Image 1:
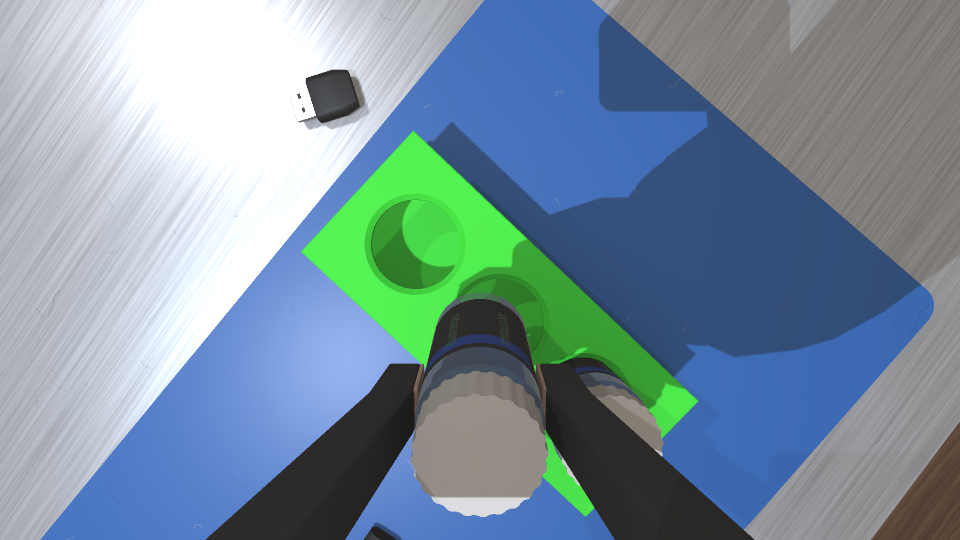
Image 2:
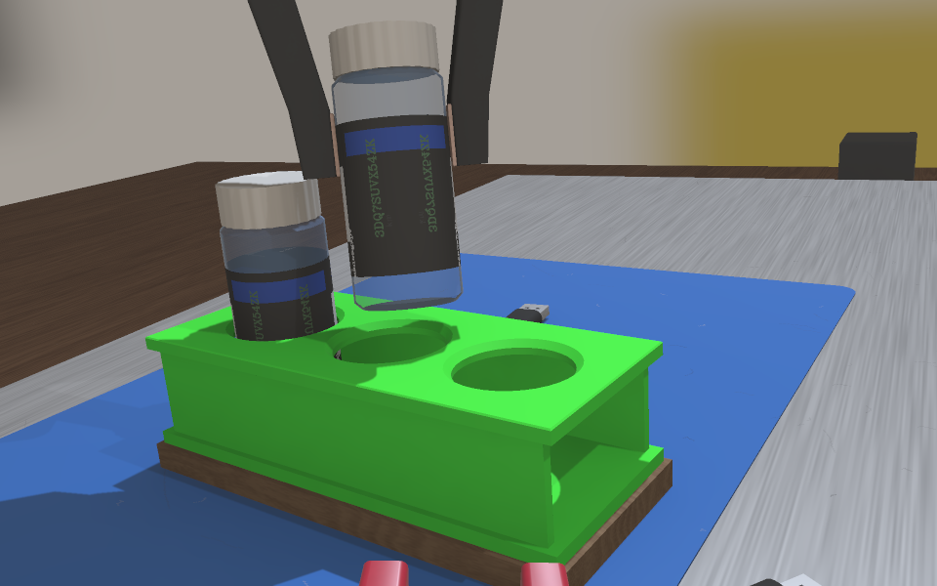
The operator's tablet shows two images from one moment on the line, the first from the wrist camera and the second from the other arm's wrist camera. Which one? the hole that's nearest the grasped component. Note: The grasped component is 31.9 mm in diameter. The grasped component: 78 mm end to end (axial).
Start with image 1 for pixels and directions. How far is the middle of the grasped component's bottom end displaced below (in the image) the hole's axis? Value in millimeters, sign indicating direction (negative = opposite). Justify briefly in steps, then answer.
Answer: Leading end at (480, 334), hole at (499, 323)
Gap along the axis ≈ 9.5 mm
Pushed straight in, it lands at (480, 330)
Its miss has a component of 6.1 px toward the bottom of the picture
Scale that way ≈ 2.68 px/mm
Offset = 6.1 / 2.68 = 2.3 mm
Final answer: +2.3

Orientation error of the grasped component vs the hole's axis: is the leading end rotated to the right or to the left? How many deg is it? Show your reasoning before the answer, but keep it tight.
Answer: Leading end at (480, 334)
50 mm back along its center line: (479, 399)
If it were straight, that would be at (480, 364)
The difference has a component of 0.7 px to the left
At about 3.76 px/mm, that's 0.7 / 3.76 = 0.2 mm
Its back end leans asin(0.2 / 50) = 0° that way
Final answer: 0 degrees

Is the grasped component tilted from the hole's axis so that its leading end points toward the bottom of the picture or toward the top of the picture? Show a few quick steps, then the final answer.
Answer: Leading end at (480, 334)
50 mm back along its center line: (479, 399)
If it were straight, that would be at (480, 364)
The difference has a component of 36.0 px toward the bottom of the picture
At about 3.72 px/mm, that's 36.0 / 3.72 = 9.7 mm
Its back end leans asin(9.7 / 50) = 11° that way, so its leading end points toward the top of the picture
Final answer: Up

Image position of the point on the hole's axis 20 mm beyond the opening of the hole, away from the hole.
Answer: (501, 332)

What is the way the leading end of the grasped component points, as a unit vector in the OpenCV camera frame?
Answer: [0.00, -0.24, 0.97]

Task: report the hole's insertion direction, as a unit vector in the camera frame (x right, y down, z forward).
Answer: [0.00, -0.04, 1.00]

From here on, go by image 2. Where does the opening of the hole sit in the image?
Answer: (388, 339)

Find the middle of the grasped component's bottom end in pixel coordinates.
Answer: (409, 303)

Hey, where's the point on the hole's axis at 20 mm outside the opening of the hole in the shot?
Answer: (382, 273)

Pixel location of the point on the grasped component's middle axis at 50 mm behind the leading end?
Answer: (392, 131)

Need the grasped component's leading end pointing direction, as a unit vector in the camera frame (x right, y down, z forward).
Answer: [0.09, 0.99, 0.10]

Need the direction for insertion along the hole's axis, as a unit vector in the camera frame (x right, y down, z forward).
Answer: [0.07, 0.96, 0.29]

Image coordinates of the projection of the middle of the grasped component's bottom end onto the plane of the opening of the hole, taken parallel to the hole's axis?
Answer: (412, 334)

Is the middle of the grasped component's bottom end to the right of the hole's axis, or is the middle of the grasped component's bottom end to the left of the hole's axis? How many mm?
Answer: Right, 7.0 mm

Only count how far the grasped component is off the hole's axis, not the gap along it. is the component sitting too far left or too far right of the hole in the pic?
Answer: too far right
